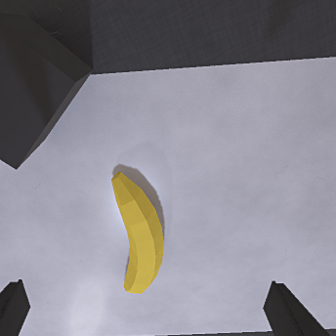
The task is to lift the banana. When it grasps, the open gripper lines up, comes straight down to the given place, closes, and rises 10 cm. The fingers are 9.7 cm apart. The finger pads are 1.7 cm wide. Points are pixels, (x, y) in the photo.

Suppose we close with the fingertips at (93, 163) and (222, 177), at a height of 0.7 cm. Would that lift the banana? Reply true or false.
false
